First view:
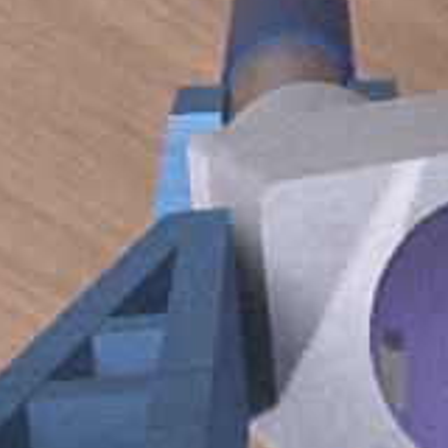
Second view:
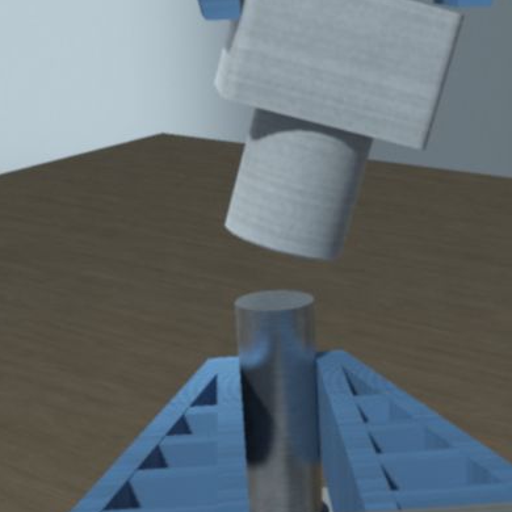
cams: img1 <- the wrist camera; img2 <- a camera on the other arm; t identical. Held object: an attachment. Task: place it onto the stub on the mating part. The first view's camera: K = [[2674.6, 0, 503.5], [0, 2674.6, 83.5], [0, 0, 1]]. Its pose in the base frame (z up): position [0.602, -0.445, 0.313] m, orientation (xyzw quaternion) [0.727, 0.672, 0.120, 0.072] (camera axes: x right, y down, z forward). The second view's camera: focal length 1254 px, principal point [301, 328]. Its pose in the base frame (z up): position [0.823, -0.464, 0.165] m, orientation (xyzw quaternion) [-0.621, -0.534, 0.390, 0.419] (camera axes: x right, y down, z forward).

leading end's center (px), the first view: [306, 184]
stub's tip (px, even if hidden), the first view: [287, 172]
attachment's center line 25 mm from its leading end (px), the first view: [419, 263]
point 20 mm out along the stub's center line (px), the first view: [285, 236]
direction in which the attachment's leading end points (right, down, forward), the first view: [-0.37, -0.18, 0.91]
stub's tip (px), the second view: [274, 300]
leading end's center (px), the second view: [282, 241]
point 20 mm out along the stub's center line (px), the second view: [266, 151]
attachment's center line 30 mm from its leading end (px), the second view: [342, 16]
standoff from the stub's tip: 8 mm
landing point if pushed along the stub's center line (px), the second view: [285, 298]
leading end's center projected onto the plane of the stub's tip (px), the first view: [305, 160]
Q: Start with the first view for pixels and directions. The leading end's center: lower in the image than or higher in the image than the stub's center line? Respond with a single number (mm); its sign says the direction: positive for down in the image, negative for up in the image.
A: -1
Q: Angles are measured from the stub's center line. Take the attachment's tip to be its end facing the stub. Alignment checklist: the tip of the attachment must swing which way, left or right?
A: right
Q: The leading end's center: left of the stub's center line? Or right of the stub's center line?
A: right
